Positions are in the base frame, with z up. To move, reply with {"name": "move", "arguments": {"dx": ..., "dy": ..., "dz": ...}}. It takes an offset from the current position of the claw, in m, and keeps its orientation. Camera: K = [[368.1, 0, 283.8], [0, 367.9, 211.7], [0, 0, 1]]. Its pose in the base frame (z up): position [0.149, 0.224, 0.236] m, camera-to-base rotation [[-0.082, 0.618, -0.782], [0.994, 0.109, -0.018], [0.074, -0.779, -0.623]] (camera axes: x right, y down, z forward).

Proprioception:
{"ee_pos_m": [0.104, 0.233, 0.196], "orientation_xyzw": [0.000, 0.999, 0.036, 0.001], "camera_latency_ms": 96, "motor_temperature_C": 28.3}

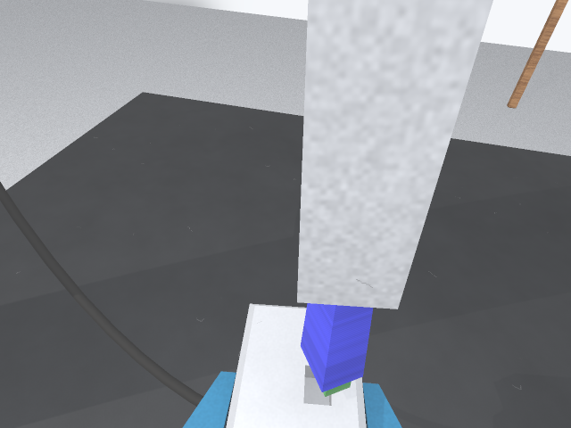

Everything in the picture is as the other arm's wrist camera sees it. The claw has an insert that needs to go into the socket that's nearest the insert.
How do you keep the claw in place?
{"name": "move", "arguments": {"dx": 0.000, "dy": 0.000, "dz": 0.000}}
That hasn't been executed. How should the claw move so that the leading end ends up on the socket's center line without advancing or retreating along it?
{"name": "move", "arguments": {"dx": 0.000, "dy": -0.002, "dz": 0.000}}
